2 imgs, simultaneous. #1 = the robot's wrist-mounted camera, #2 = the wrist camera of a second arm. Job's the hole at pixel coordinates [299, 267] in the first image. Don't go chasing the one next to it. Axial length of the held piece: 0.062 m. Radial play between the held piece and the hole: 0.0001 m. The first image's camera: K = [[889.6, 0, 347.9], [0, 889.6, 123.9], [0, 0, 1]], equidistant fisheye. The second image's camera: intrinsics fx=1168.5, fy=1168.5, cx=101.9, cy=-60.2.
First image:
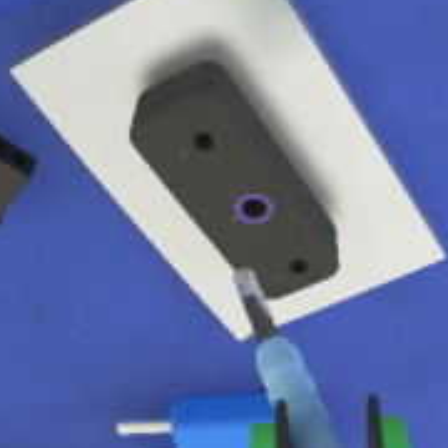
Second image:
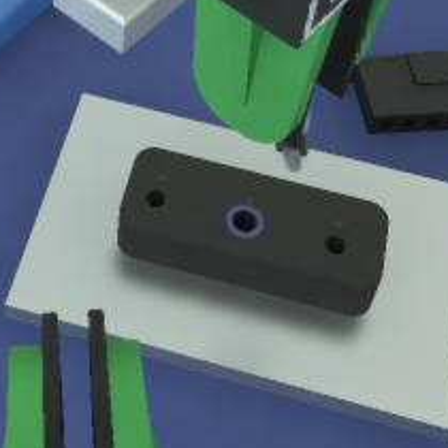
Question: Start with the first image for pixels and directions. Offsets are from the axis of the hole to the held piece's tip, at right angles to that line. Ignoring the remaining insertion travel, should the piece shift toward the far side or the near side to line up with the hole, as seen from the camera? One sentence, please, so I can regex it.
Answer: It should shift toward the far side.
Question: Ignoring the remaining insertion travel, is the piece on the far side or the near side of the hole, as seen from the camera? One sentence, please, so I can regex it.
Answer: It is on the near side.
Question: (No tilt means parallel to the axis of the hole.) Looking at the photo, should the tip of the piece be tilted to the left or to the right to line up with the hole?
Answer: To the right.
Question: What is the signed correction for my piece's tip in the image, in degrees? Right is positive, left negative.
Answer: 17.3°
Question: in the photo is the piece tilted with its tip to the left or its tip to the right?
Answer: left
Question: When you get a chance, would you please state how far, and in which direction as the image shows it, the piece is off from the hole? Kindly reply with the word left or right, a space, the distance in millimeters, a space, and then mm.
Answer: left 11.9 mm
